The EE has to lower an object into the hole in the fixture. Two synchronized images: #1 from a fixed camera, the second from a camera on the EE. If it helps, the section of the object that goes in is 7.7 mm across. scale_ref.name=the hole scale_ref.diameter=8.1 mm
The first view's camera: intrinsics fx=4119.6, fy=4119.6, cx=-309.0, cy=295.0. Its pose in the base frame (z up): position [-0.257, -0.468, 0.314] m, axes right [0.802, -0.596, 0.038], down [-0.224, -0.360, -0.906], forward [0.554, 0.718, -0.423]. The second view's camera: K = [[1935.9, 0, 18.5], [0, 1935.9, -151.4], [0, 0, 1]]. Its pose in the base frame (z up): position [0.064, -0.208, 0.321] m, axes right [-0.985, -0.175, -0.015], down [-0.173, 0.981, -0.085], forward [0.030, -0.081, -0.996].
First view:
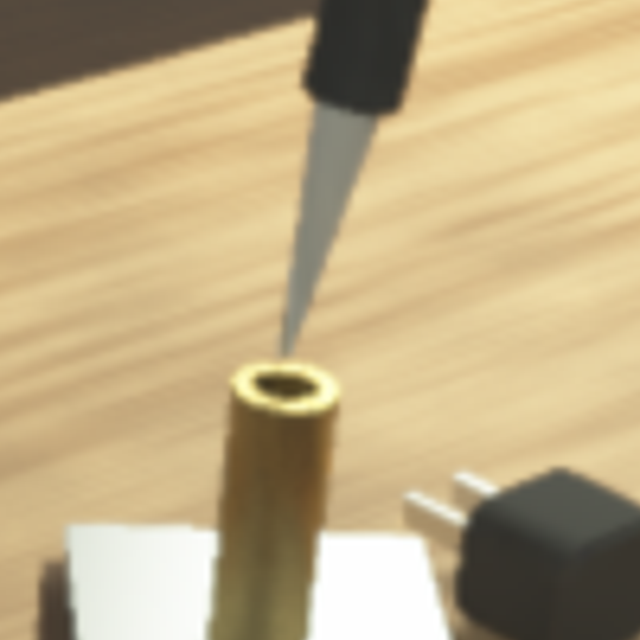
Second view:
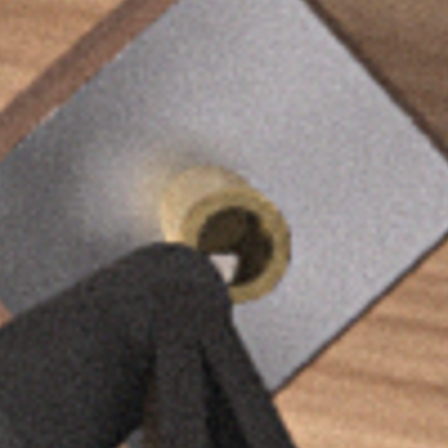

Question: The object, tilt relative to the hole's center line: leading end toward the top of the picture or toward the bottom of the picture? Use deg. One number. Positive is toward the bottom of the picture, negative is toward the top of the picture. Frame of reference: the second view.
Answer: -0.7

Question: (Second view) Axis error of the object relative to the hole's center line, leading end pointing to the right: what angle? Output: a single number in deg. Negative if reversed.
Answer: 15.7

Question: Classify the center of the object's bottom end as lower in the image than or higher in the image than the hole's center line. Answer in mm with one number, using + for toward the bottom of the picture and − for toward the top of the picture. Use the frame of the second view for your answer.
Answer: 1

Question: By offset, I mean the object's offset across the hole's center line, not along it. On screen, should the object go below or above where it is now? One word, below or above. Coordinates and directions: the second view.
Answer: above

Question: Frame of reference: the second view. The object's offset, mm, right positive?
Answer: -1 mm
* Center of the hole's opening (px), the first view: (285, 385)
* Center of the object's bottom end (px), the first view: (283, 356)
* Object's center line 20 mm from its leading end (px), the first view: (329, 180)
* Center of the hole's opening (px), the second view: (235, 246)
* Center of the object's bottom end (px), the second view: (229, 262)
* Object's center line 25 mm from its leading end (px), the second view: (178, 299)
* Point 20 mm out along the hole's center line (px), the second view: (255, 272)
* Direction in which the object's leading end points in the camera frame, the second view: [0.28, 0.07, 0.96]
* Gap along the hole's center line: 3 mm
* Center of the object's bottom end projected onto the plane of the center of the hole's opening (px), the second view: (226, 258)
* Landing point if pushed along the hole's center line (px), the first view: (281, 379)

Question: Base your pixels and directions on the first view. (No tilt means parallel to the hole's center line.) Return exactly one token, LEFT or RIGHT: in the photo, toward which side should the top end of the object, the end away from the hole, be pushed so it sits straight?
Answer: LEFT

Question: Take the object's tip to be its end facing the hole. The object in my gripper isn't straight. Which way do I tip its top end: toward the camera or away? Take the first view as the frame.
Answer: Toward the camera.
